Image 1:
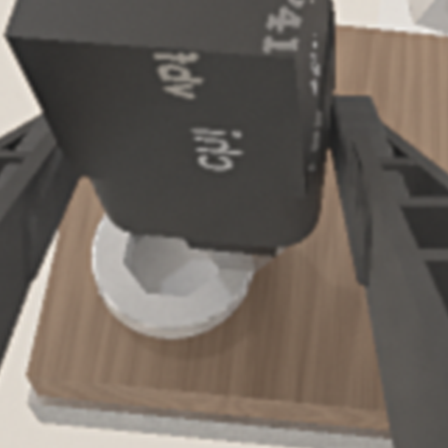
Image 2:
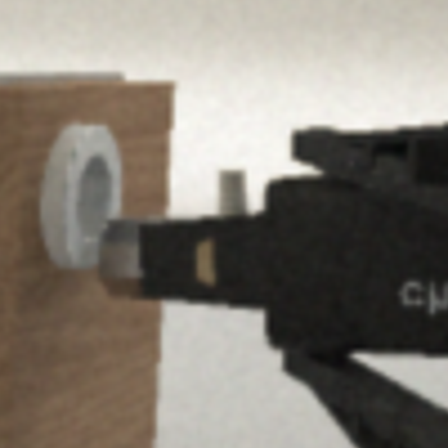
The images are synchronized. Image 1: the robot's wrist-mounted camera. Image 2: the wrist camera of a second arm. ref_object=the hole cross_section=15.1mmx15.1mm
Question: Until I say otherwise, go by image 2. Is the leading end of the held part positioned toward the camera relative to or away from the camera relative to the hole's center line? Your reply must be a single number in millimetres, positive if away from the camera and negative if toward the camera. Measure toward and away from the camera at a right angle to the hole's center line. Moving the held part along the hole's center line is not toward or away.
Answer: 4.8

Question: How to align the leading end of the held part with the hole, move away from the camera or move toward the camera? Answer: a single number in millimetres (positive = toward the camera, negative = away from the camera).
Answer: 4.8

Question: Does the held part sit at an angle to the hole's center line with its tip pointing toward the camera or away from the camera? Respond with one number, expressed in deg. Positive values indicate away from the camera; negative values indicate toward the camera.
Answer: 1

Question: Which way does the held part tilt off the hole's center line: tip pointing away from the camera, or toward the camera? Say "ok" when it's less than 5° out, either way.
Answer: ok

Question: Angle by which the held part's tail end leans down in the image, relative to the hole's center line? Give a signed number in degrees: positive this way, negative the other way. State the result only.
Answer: -6

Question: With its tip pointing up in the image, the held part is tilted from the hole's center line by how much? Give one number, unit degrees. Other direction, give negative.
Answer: -6
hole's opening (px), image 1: (173, 249)
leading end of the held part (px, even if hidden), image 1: (243, 229)
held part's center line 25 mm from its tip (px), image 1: (228, 155)
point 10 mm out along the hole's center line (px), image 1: (170, 224)
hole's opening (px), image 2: (94, 197)
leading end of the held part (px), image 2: (114, 257)
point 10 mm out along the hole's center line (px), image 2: (149, 202)
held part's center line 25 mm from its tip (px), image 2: (254, 258)
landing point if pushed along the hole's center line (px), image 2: (99, 255)
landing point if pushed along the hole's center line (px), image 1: (243, 236)
